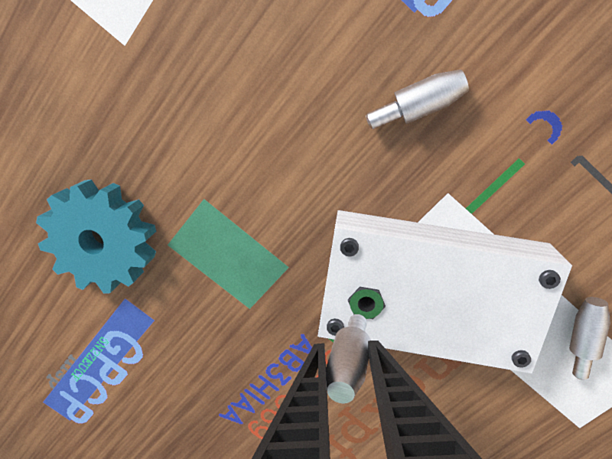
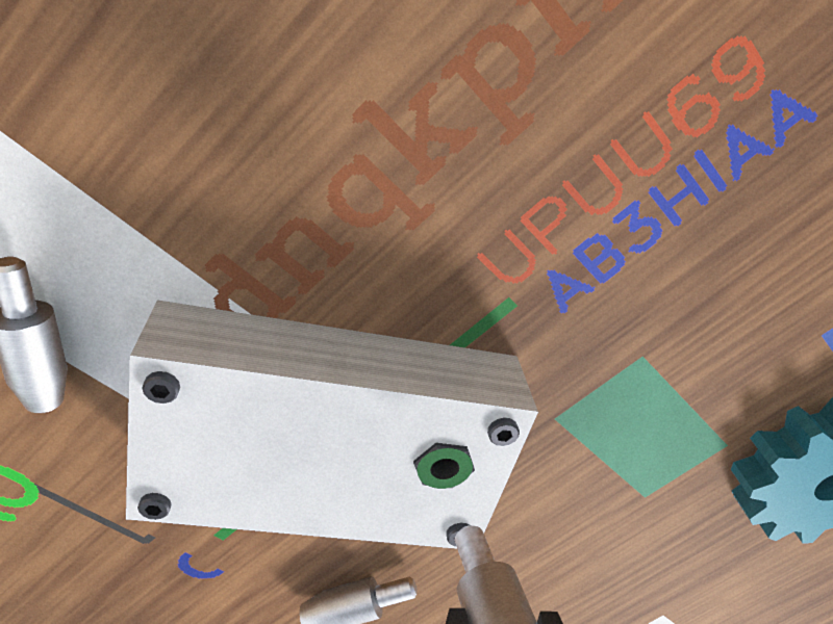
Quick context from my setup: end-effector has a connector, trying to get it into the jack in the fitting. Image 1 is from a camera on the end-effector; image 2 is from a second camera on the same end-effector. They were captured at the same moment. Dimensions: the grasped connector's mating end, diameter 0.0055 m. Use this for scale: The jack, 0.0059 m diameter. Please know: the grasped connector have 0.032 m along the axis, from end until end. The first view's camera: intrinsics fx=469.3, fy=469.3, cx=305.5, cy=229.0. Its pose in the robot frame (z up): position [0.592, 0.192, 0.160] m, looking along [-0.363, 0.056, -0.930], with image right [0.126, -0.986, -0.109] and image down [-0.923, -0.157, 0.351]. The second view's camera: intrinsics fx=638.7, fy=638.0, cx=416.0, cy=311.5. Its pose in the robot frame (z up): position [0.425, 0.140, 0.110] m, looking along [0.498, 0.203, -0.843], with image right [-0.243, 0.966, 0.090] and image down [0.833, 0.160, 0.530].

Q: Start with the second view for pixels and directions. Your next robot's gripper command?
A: Tilt the connector's rear end 8.0° left, pivoting on its leading end. Shift the connector 2.1 mm left and 2.8 mm closer to the camera. Then push it straight in.
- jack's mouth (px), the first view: [366, 304]
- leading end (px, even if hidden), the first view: [358, 320]
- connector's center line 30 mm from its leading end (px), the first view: [341, 388]
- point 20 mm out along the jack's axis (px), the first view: [367, 337]
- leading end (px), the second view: [467, 533]
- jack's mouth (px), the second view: [444, 468]
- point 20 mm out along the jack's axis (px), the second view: [459, 553]
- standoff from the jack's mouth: 14.0 mm
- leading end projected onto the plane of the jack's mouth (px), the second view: [456, 476]
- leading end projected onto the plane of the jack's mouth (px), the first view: [358, 298]
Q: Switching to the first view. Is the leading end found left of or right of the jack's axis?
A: left
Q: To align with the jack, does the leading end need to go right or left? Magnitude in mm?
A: right, 2.7 mm
